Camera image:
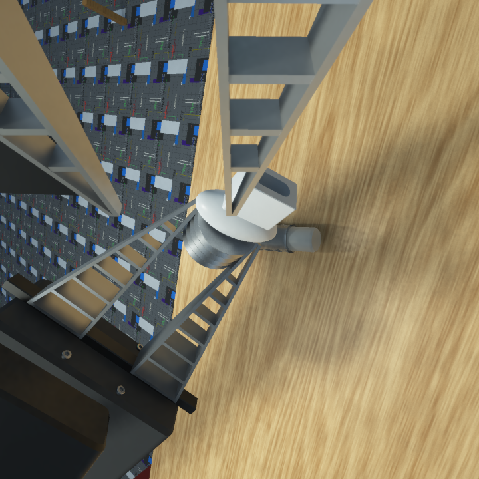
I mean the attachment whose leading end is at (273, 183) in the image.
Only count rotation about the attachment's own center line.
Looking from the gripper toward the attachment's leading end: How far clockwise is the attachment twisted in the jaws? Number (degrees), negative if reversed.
+19
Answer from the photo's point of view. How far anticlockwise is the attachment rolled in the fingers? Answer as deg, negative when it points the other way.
+19
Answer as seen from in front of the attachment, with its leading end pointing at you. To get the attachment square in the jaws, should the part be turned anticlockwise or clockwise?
Clockwise
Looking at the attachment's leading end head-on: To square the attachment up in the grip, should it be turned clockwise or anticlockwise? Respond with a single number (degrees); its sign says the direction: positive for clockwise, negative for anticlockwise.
+19
